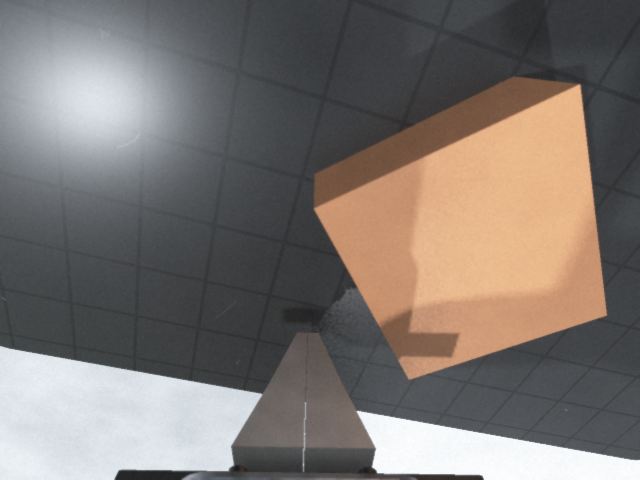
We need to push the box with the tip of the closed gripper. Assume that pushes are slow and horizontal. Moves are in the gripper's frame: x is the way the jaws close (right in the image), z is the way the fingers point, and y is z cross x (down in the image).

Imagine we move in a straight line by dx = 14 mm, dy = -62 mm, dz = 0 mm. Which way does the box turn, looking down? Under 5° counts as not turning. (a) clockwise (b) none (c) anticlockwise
a

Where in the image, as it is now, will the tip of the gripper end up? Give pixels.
[351, 210]
